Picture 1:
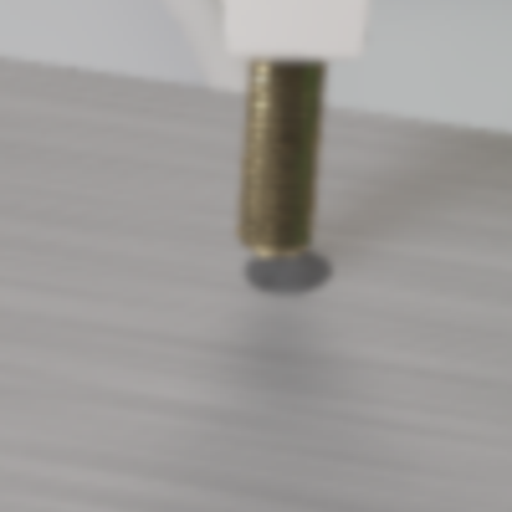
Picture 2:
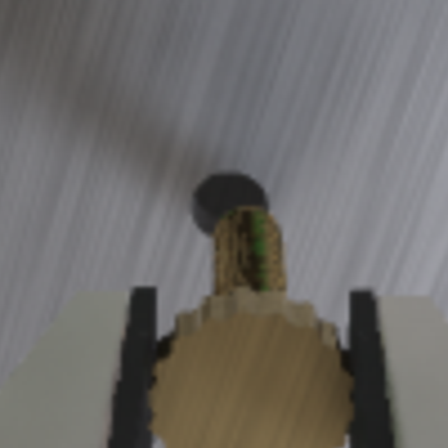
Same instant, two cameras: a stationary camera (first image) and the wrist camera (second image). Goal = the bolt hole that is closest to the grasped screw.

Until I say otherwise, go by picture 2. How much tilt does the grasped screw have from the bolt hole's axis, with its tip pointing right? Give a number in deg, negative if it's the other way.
-1
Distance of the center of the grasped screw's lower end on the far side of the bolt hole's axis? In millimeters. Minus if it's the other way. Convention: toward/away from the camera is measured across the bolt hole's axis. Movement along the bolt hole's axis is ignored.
1
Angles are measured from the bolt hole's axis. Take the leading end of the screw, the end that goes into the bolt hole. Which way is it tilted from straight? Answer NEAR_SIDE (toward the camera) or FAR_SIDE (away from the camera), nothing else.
FAR_SIDE
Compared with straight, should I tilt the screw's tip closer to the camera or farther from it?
Closer to the camera.
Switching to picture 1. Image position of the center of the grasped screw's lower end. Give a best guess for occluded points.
[274, 238]
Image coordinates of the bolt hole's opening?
[287, 271]
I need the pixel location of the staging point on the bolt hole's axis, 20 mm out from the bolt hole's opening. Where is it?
[284, 40]
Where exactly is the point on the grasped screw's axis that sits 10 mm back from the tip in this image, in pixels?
[283, 124]
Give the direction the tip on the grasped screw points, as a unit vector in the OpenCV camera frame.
[-0.10, 0.82, 0.56]
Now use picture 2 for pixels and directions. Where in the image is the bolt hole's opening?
[229, 207]
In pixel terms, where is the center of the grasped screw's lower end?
[248, 237]
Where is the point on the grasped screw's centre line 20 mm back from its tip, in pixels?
[250, 336]
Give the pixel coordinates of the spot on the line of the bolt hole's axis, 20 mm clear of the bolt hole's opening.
[224, 318]
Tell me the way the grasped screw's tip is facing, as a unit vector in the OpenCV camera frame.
[-0.02, -0.26, 0.96]
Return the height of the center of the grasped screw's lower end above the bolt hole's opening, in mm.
4
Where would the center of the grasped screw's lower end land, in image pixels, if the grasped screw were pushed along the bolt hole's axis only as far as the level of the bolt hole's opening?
[248, 217]
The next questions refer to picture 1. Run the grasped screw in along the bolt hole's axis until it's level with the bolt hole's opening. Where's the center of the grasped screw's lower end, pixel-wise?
[275, 282]
